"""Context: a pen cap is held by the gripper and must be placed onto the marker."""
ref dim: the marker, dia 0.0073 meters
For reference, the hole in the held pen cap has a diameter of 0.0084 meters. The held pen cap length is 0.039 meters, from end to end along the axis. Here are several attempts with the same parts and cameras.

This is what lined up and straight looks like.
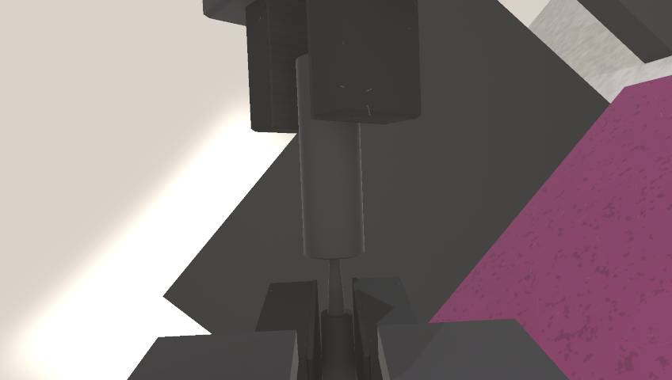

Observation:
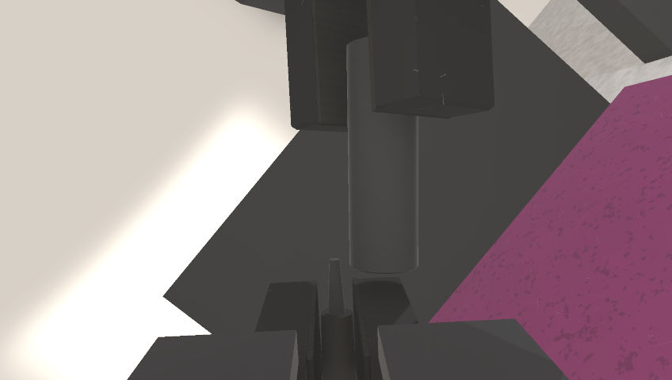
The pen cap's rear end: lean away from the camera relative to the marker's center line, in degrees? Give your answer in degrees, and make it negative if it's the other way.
-2
